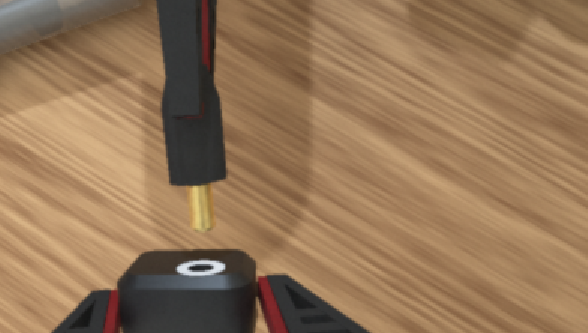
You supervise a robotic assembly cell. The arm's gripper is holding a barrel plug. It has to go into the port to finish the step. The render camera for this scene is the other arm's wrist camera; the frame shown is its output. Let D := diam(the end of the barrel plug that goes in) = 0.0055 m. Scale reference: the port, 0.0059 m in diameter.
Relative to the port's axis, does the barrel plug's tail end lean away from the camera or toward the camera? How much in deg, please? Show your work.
If it were straight, the barrel plug would be seen about 76° from end-on
It's seen about 77° from end-on
Its tail end leans 77 - 76 = 1° away from the camera, so its leading end points toward the camera
Answer: away, 1°
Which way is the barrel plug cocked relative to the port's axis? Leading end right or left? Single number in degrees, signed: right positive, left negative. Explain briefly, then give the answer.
Leading end at (203, 229)
20 mm back along its center line: (194, 137)
If it were straight, that would be at (198, 137)
The difference has a component of 4.5 px left
At about 4.76 px/mm, that's 4.5 / 4.76 = 0.9 mm
Its tail end leans asin(0.9 / 20) = 3° that way, so its leading end points right
Answer: 3
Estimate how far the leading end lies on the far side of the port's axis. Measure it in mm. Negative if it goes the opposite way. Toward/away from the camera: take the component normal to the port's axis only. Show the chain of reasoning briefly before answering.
Leading end at (203, 229), port at (201, 267)
Gap along the axis ≈ 7.7 mm
Pushed straight in, it lands at (205, 263)
Its miss has a component of 4.4 px away from the camera
Scale that way ≈ 1.33 px/mm
Offset = 4.4 / 1.33 = 3.3 mm
Answer: 3.3
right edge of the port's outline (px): (214, 266)
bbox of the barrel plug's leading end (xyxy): [195, 227, 212, 231]
